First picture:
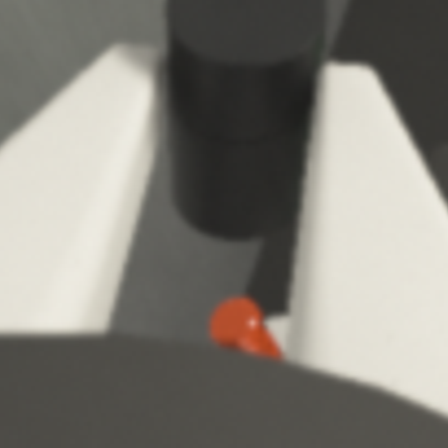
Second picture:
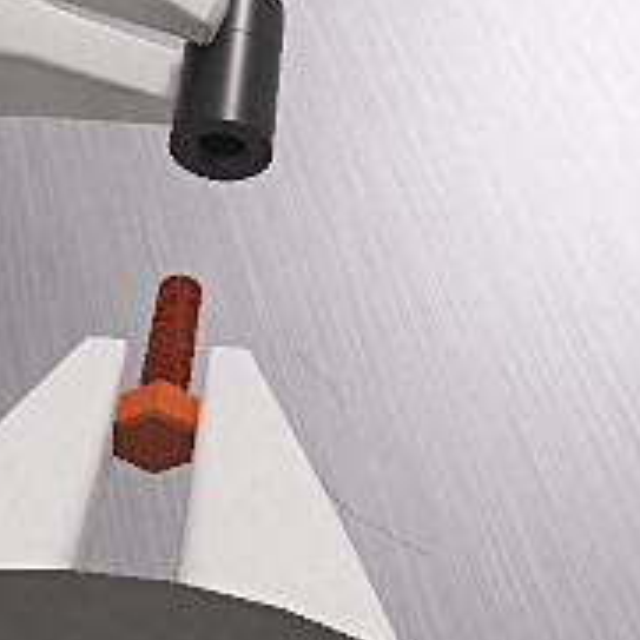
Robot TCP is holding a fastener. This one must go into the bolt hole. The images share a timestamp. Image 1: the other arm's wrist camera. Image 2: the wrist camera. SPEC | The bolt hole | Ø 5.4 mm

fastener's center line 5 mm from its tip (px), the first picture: (249, 345)
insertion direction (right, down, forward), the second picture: [0.01, -0.80, 0.60]
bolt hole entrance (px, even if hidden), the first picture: (241, 179)
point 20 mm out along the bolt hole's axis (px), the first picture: (236, 296)
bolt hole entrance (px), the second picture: (220, 151)
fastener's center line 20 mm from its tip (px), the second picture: (158, 421)
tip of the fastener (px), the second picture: (180, 290)
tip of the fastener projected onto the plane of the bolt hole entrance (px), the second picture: (199, 149)
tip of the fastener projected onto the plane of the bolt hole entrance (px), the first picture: (236, 203)
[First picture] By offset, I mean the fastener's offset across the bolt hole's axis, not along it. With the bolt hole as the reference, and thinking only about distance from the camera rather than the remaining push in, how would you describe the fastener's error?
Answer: Closer to the camera than the target
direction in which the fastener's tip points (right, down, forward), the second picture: [-0.05, -0.54, 0.84]
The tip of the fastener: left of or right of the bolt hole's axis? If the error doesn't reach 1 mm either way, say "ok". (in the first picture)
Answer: ok
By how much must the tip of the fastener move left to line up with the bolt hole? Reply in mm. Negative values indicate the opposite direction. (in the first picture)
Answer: -0.4
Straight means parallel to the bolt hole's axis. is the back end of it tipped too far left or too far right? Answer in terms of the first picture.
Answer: right
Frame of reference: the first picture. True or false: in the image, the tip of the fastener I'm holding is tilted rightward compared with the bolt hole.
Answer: False
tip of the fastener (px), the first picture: (232, 319)
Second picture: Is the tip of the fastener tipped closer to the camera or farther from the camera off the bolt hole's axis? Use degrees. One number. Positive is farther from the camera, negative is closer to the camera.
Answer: 21
